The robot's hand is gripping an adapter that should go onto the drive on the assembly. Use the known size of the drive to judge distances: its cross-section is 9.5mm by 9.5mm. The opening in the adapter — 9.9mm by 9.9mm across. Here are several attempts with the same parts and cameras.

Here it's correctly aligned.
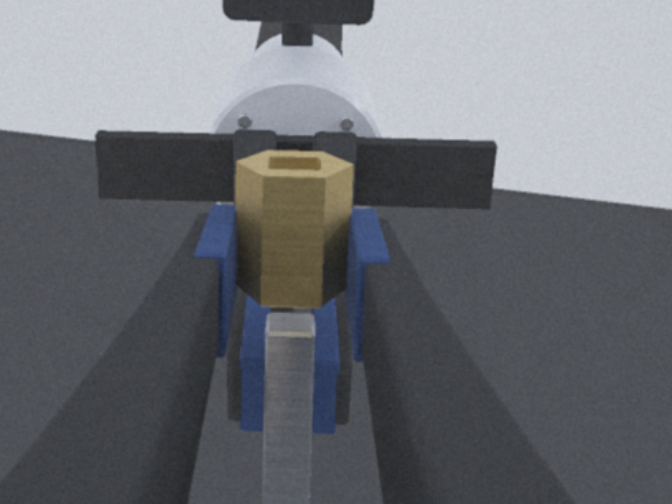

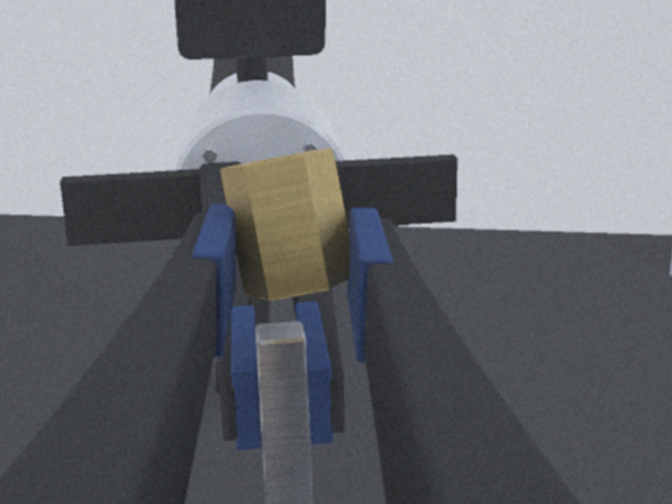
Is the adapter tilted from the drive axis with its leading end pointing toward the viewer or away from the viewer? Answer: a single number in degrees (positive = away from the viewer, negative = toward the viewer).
-8.4
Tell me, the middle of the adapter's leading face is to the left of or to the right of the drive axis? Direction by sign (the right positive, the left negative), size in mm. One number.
4.4
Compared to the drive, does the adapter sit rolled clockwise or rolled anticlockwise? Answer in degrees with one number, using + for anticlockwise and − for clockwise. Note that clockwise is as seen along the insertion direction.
-4.4
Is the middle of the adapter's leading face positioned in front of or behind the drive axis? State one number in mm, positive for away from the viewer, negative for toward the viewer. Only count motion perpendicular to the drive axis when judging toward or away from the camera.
-2.3
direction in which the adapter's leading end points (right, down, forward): [0.19, 0.98, -0.02]

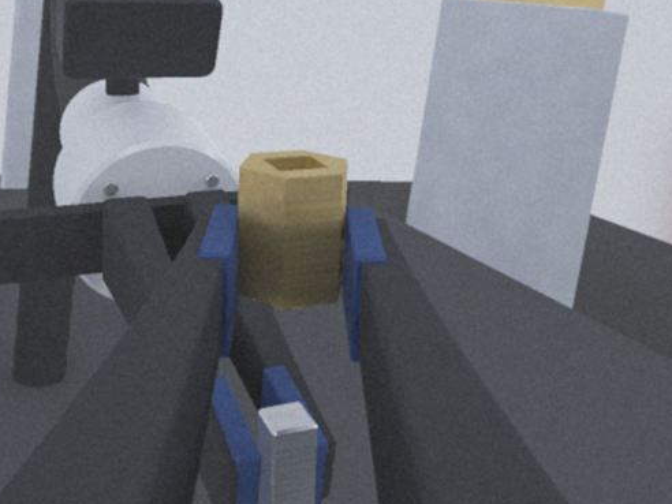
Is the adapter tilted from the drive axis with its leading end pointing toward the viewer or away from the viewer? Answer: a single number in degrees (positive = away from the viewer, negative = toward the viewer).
-0.1
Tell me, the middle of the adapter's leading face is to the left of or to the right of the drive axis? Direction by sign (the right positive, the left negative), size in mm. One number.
0.0
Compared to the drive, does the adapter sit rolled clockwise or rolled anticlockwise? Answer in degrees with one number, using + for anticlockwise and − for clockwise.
0.0
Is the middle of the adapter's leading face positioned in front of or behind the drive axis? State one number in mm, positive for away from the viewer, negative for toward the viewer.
-0.1
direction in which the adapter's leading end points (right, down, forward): [-0.03, 0.98, 0.20]

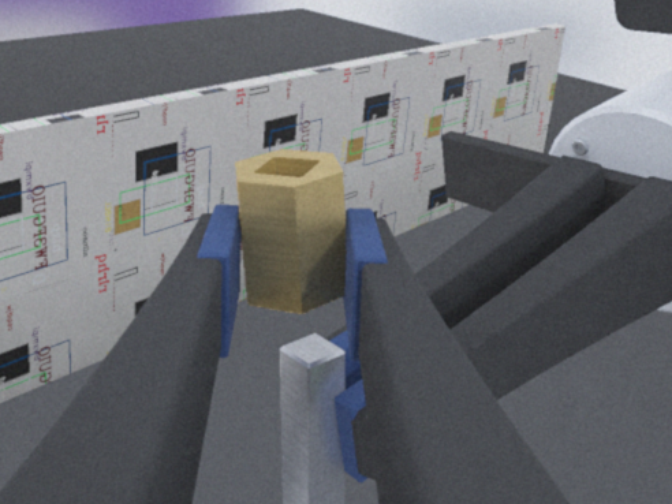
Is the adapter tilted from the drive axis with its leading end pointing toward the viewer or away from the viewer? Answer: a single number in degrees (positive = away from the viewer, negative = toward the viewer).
2.3
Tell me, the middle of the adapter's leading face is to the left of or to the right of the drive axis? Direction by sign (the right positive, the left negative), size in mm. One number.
-3.2
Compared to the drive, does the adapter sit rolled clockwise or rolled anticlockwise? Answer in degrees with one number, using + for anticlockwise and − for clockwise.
28.9
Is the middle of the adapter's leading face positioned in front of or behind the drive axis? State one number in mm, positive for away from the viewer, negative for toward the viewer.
1.9
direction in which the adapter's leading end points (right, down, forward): [0.06, 0.96, 0.27]

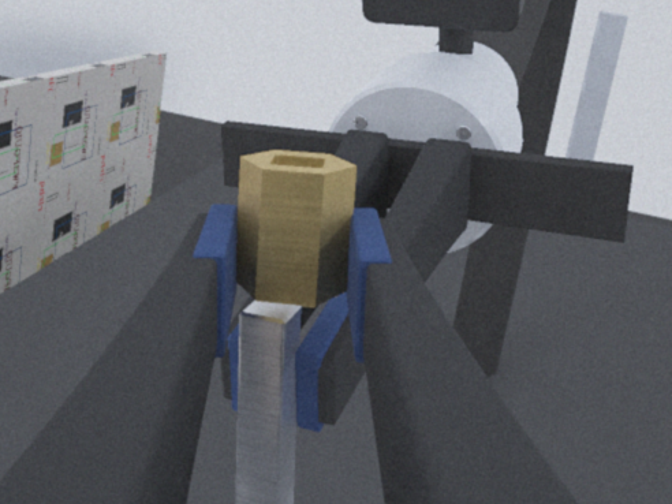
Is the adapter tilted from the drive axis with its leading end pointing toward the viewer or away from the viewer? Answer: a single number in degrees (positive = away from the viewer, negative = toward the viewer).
-2.1
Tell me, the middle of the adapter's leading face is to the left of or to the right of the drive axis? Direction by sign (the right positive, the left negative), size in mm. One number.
3.6
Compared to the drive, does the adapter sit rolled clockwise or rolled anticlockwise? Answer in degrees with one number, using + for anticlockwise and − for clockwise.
15.7
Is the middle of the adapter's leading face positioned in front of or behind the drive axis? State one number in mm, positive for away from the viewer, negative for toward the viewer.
-0.7
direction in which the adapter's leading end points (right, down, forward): [-0.06, 0.99, 0.15]

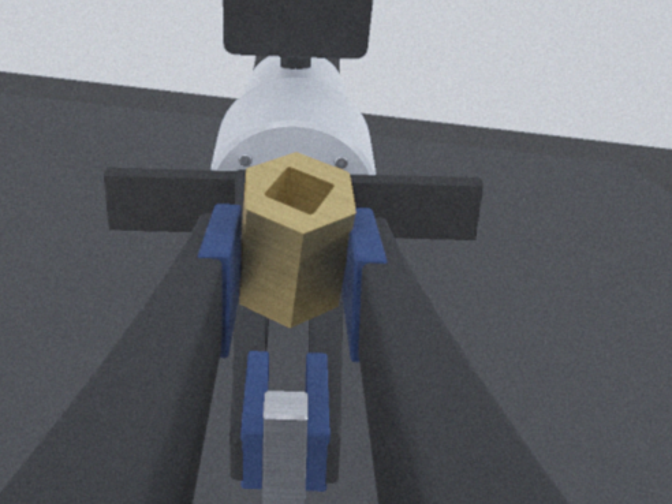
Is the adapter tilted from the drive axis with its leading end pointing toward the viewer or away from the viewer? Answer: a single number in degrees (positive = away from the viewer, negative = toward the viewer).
19.9
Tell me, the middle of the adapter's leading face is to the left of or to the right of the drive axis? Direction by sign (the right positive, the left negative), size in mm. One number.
-0.2
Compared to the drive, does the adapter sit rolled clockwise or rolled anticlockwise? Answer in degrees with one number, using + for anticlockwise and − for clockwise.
-25.5
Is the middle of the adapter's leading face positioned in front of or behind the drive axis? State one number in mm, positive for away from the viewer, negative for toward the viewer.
-8.5
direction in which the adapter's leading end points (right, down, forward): [-0.08, 0.80, 0.59]

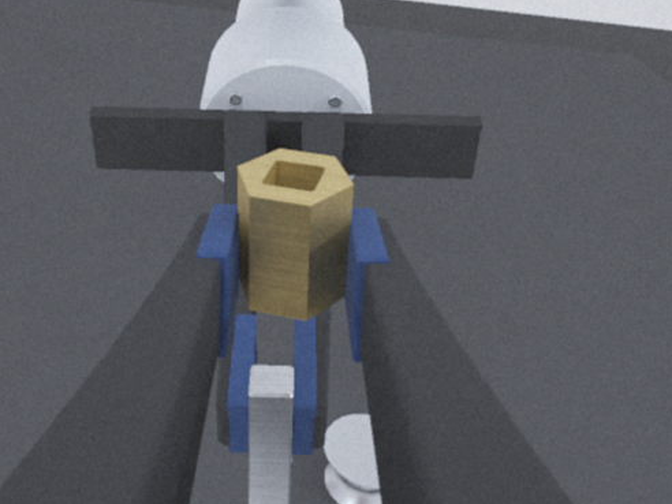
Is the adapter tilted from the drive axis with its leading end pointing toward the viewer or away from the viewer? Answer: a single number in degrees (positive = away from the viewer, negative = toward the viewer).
0.0
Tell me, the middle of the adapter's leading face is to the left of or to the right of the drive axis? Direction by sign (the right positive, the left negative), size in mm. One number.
3.7
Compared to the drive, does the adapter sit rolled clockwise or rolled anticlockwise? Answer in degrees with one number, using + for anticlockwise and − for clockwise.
-14.6
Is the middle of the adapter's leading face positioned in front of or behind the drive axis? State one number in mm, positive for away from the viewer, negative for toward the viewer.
-5.2
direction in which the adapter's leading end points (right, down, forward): [-0.02, 0.91, 0.42]

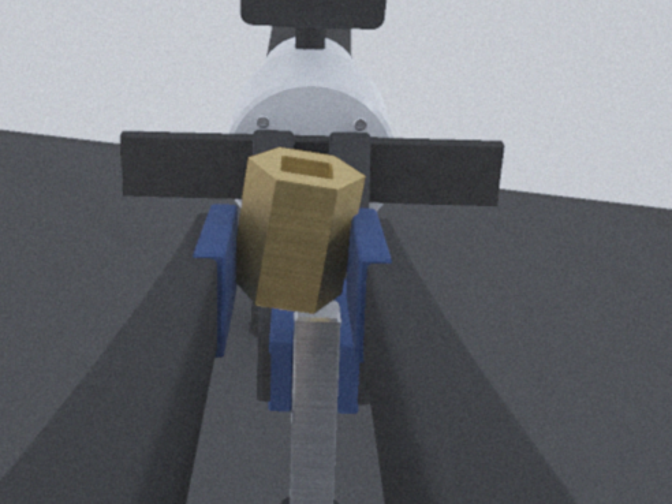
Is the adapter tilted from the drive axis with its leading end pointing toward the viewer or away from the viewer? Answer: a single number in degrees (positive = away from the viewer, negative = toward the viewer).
3.5
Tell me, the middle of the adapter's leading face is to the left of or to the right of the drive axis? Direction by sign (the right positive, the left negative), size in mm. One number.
-6.5
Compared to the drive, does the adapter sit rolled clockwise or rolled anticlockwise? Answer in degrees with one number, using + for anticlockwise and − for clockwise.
0.0
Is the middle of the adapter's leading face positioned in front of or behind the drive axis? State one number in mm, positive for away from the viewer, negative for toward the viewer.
-11.6
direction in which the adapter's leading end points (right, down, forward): [-0.16, 0.95, 0.26]
